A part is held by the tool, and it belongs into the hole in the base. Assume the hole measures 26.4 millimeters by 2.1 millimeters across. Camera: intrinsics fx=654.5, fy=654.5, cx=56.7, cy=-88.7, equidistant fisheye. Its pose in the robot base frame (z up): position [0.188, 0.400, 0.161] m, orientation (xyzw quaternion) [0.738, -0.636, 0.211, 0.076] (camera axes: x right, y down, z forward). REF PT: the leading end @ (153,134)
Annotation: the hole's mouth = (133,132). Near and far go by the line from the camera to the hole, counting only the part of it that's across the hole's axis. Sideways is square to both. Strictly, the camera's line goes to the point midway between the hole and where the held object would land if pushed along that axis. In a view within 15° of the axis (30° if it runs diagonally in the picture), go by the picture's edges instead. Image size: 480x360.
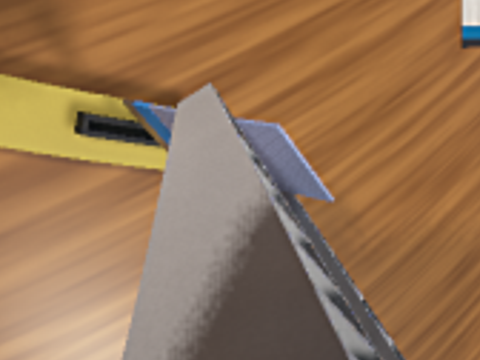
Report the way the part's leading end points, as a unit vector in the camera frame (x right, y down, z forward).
[-0.49, 0.13, 0.86]

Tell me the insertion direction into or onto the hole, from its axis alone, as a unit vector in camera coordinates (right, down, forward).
[-0.41, 0.16, 0.90]

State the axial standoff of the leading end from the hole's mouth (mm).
13 mm

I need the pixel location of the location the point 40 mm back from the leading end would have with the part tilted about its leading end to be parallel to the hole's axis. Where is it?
(262,159)

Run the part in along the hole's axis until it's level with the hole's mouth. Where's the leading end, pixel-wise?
(126,127)

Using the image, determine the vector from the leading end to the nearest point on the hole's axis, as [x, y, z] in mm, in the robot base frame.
[-1.3, -2.1, 0.0]

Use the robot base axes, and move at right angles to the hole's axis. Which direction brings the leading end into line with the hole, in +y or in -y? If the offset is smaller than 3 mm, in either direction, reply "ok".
ok

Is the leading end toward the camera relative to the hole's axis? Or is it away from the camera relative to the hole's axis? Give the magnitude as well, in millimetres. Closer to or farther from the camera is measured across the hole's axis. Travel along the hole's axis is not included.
toward, 2 mm

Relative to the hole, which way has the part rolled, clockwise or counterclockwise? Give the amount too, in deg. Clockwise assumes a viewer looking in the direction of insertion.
clockwise, 32.4°

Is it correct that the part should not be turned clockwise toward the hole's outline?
Yes

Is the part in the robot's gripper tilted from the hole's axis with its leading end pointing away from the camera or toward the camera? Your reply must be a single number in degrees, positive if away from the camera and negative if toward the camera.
-5.2

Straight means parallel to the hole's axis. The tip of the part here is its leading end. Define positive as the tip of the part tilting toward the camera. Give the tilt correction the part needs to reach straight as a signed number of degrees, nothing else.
-5.2

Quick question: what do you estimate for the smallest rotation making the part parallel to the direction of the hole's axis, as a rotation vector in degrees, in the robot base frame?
[-5, 0, 0]

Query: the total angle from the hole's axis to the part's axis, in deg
5.3°
